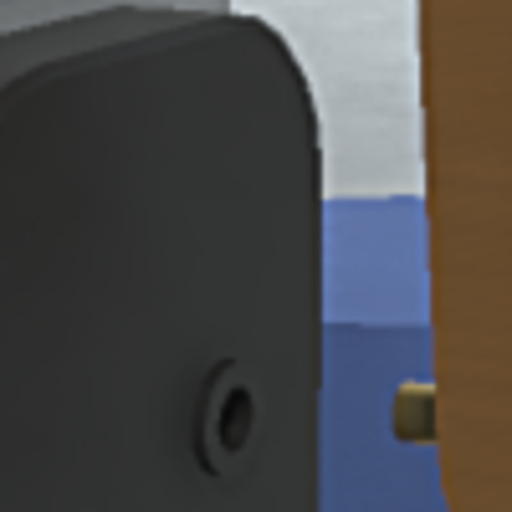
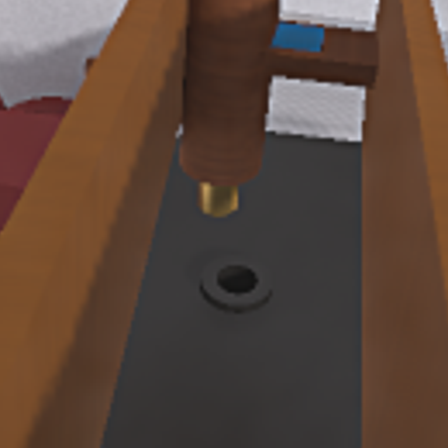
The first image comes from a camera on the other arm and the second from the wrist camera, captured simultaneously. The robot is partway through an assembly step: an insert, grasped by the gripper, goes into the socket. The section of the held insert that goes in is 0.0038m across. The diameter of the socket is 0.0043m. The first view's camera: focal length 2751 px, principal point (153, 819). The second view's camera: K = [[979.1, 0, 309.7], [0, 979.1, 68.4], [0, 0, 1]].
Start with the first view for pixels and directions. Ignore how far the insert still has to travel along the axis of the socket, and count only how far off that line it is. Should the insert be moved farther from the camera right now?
No
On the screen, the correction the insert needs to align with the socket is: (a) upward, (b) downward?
(b) downward
